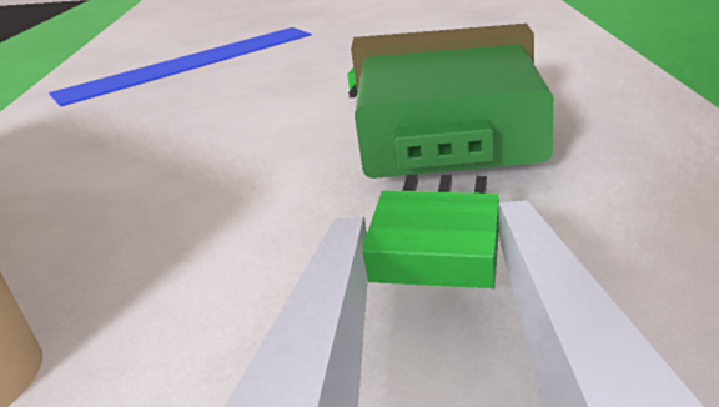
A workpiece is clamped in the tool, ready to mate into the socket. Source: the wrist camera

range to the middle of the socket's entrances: 15.2 cm
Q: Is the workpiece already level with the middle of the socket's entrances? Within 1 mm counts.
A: no
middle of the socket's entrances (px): (445, 150)
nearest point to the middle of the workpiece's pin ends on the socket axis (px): (451, 190)
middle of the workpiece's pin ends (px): (446, 179)
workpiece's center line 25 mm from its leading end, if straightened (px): (456, 246)
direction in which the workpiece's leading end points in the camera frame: [0.11, -0.57, 0.82]
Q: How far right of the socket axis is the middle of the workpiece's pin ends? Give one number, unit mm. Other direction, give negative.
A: -0.6
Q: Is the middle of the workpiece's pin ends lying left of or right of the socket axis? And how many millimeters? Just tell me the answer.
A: left, 0.6 mm
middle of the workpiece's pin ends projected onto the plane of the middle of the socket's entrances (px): (441, 139)
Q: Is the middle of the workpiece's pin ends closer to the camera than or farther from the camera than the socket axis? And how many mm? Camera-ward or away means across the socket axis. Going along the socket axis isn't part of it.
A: closer, 3.2 mm
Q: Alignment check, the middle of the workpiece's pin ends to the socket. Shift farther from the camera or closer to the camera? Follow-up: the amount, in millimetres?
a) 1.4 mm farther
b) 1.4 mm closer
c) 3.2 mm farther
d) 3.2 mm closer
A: c
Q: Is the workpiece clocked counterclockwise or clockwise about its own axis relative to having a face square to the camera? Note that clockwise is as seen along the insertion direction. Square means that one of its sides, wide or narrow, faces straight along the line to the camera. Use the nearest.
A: counterclockwise
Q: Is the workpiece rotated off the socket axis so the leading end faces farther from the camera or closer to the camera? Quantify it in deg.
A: closer, 6.5 degrees
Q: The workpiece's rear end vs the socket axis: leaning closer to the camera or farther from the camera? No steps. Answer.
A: farther
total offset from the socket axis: 3.3 mm
